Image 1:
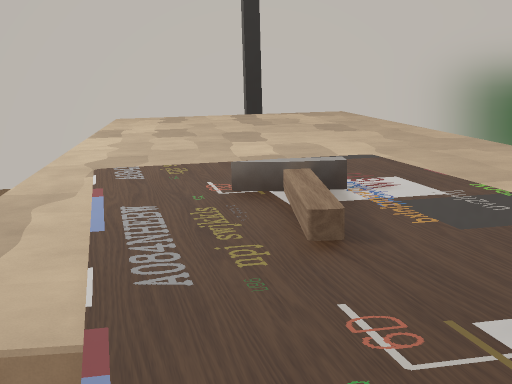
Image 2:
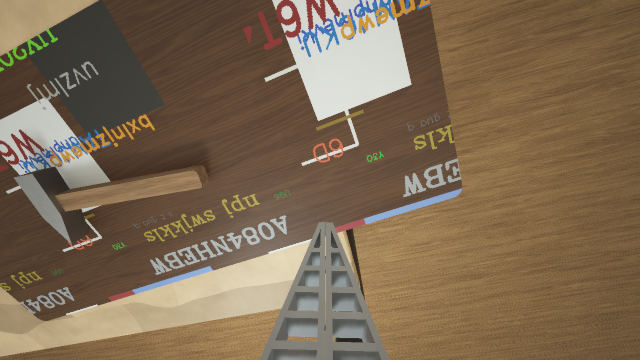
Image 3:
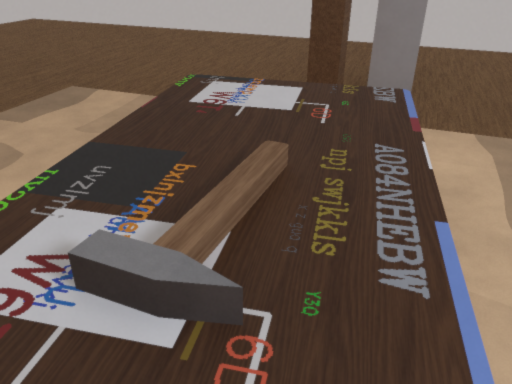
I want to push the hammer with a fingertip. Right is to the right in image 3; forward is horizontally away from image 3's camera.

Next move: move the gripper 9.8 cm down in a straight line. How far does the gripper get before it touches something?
All the way
